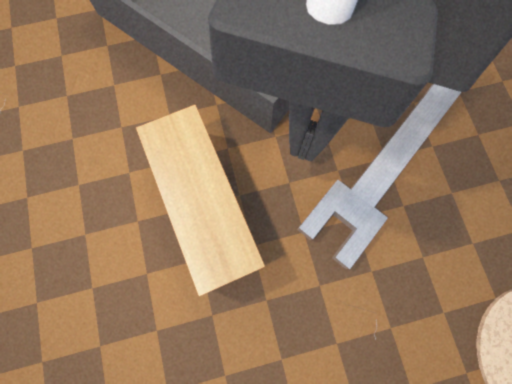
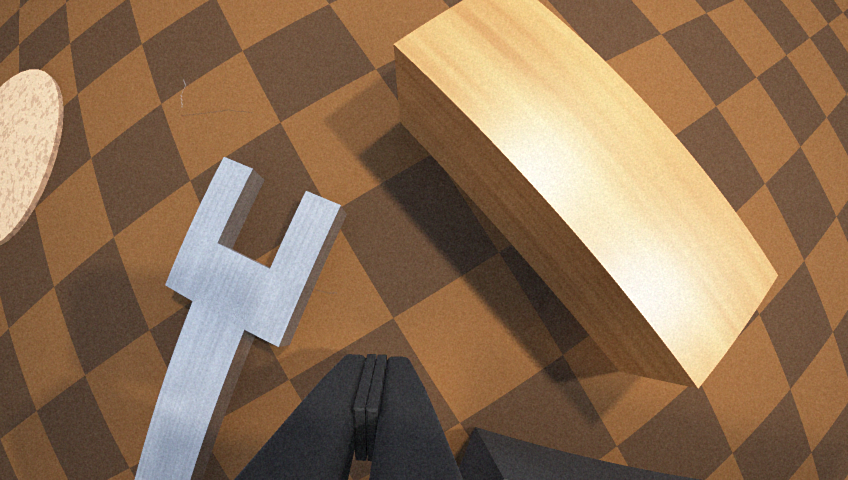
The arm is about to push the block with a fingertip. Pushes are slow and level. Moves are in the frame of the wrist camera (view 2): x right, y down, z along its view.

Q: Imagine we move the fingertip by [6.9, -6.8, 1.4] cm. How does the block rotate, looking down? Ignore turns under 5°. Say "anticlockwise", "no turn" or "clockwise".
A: clockwise

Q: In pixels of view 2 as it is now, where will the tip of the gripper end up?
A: [608, 135]
